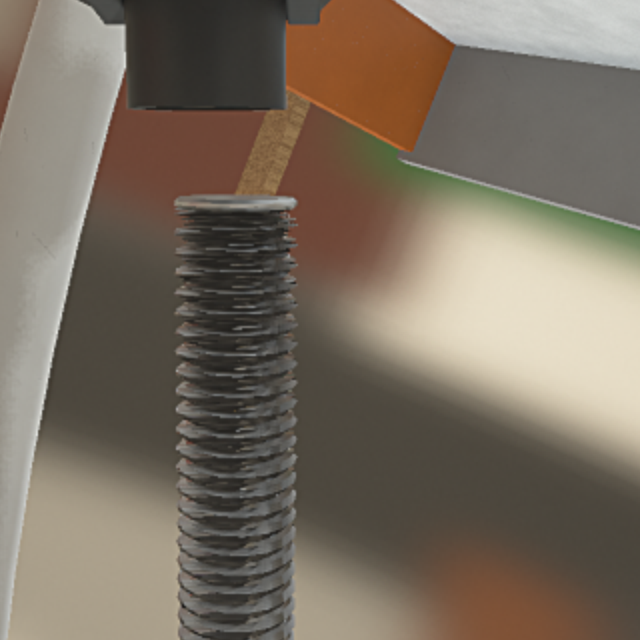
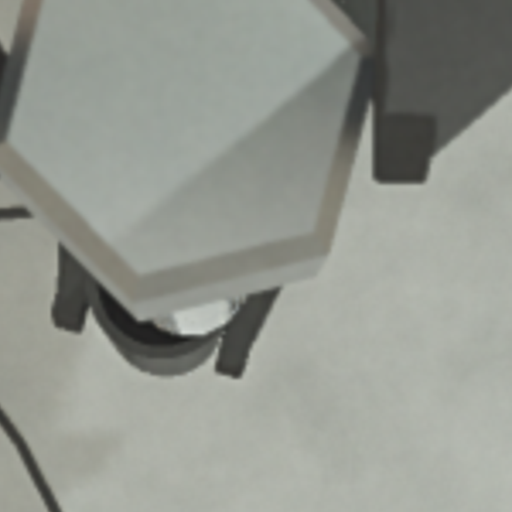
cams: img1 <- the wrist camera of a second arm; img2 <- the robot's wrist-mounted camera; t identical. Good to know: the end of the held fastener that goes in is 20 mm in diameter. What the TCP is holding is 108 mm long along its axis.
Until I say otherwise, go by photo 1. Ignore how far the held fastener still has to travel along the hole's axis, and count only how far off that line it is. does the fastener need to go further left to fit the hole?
yes

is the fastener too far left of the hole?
no

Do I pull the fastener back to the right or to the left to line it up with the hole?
left

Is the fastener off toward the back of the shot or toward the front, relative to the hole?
Toward the front
